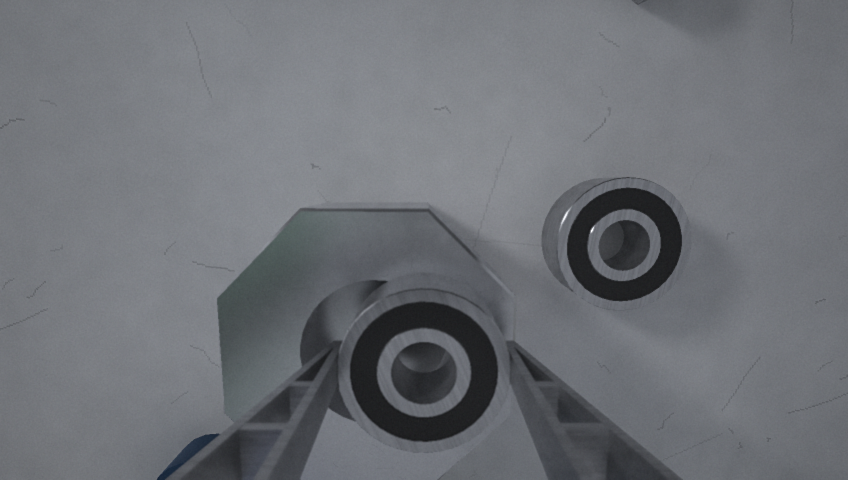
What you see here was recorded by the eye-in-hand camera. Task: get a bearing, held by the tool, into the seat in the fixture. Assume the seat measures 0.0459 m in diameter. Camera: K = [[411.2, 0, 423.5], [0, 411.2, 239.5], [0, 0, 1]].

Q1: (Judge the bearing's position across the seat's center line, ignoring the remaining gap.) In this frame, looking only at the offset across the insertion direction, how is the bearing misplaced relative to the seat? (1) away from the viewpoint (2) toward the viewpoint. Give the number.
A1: 2
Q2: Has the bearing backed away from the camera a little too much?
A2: No
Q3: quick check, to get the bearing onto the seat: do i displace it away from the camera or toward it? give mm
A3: away from the camera, 4.8 mm
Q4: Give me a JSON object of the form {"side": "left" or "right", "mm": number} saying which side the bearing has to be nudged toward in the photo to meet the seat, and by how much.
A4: {"side": "left", "mm": 13.9}
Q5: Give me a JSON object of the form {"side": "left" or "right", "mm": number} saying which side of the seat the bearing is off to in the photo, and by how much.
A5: {"side": "right", "mm": 13.9}
